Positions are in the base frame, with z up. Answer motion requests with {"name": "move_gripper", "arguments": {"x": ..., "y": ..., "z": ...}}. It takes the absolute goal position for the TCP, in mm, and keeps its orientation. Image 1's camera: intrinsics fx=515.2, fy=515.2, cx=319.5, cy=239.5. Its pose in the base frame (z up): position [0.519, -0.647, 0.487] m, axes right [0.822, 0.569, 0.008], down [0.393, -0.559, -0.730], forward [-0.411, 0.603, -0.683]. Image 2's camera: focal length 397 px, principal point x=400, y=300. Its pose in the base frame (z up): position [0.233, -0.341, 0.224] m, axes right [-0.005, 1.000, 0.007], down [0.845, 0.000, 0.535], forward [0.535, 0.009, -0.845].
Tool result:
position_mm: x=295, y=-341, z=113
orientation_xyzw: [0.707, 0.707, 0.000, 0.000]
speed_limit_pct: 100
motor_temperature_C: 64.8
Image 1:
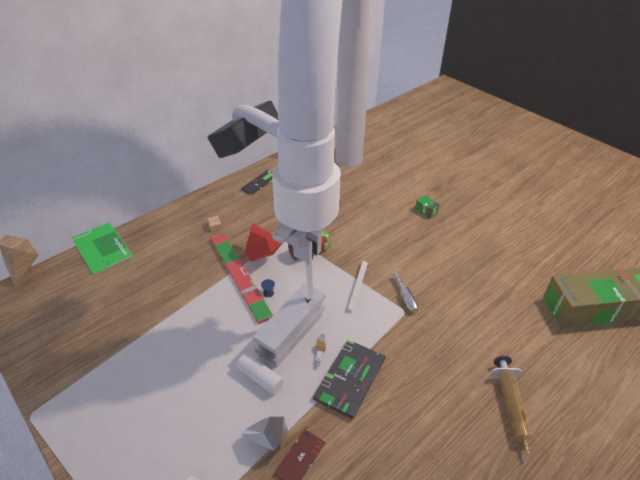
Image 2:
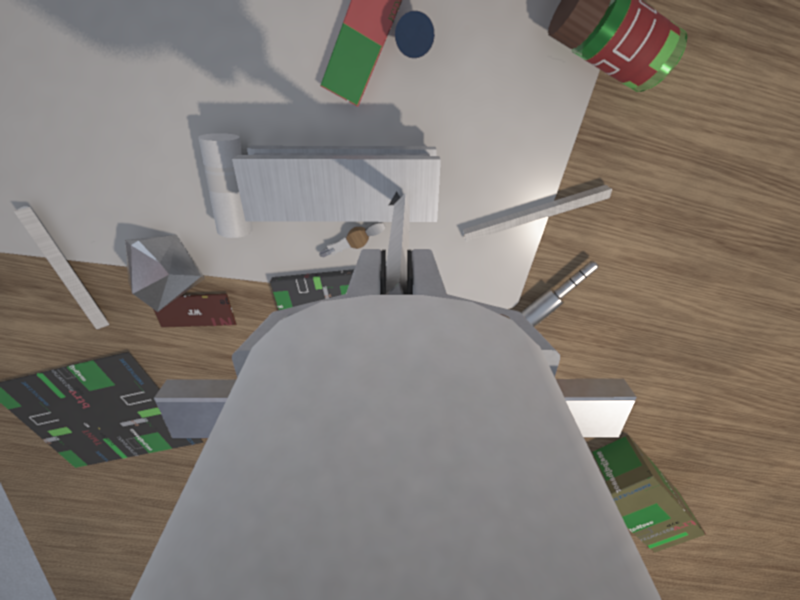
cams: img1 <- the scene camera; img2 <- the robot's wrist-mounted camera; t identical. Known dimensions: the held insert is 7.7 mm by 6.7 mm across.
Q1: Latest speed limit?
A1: 100%
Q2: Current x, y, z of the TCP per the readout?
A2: x=295, y=-341, z=113
